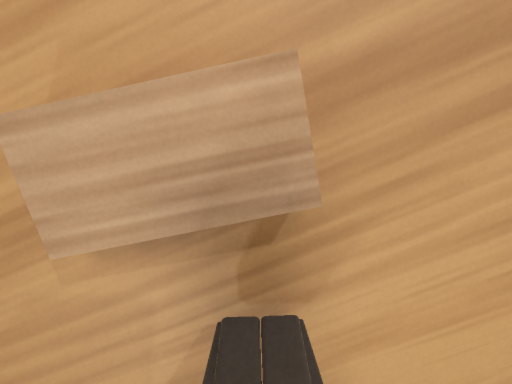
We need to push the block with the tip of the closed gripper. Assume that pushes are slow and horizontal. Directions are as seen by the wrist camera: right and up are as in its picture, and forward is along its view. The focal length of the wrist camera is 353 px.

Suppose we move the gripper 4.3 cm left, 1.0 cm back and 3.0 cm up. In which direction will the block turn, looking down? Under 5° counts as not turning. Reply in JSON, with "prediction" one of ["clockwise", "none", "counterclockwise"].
{"prediction": "clockwise"}

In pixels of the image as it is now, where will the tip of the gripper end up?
[47, 207]

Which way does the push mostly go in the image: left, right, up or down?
left

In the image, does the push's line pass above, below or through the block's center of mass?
Below it

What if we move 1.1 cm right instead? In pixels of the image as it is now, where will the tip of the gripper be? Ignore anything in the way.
[307, 338]

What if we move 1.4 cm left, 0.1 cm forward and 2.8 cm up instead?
[199, 217]
